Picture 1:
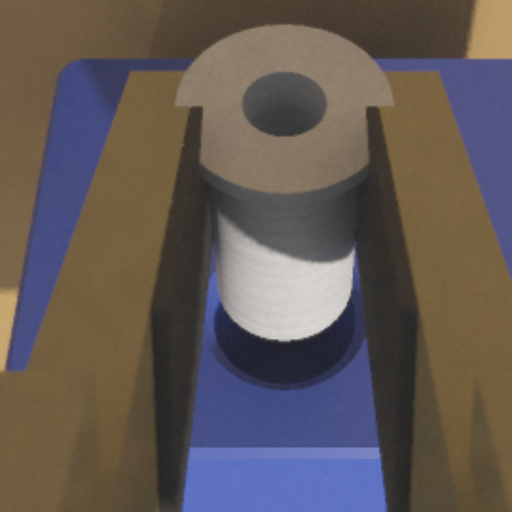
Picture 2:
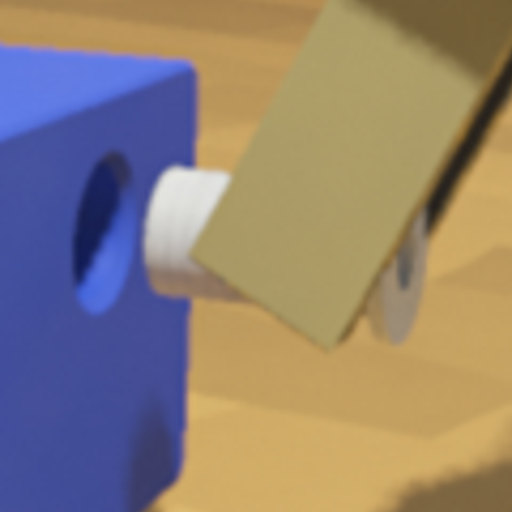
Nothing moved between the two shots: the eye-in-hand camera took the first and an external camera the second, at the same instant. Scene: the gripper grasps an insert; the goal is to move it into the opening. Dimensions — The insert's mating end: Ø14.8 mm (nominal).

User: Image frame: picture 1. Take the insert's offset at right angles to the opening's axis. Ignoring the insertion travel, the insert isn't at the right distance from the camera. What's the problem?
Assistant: It's too close to the camera.
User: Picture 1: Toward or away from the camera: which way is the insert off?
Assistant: Toward the camera
